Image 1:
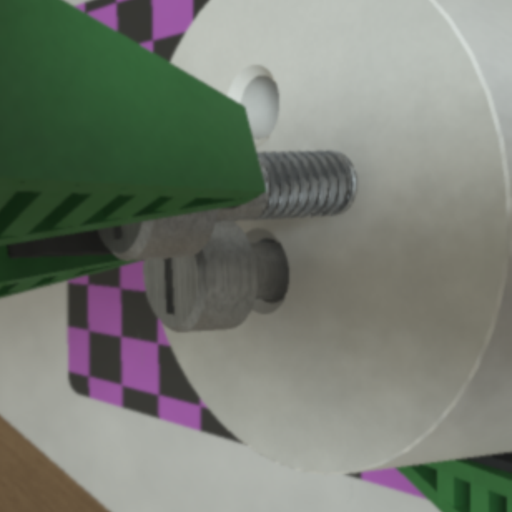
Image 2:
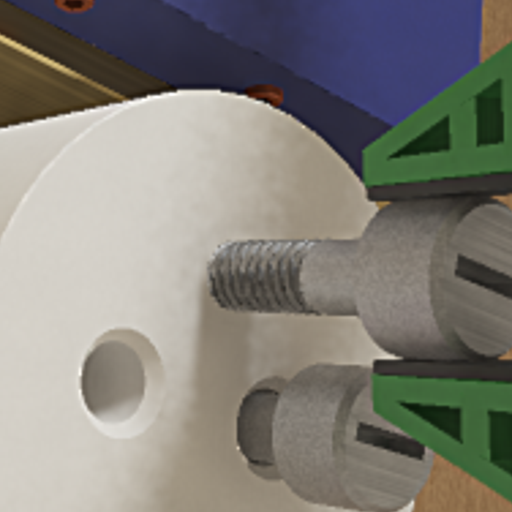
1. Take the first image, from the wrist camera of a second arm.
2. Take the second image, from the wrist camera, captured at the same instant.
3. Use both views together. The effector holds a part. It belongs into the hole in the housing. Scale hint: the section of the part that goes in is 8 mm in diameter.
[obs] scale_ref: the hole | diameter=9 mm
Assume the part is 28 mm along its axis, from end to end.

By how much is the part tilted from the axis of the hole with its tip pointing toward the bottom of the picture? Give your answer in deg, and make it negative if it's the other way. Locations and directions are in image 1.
-2
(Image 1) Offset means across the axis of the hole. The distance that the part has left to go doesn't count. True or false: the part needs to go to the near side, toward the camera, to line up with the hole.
False
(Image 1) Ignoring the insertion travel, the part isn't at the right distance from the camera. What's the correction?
Move it farther from the camera.
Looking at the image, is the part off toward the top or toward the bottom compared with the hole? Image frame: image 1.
It's off toward the bottom of the image.
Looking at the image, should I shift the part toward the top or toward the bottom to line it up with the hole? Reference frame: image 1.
Shift it toward the top of the image.
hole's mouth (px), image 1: (251,107)
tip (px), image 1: (334,183)
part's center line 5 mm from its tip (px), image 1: (298,184)
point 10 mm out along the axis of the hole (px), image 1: (188,104)
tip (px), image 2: (230,275)
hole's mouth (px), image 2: (123,383)
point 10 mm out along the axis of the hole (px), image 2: (196,389)
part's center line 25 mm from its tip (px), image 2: (453,279)
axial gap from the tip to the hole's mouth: 0.3 mm
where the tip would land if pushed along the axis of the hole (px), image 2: (228,275)
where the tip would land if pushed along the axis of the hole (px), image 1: (336,183)
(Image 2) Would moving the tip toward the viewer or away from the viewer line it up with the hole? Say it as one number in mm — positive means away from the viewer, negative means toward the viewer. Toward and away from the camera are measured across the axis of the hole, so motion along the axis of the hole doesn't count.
-15.1
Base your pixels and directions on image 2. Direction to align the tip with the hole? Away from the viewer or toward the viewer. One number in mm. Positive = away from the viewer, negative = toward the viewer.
-15.1
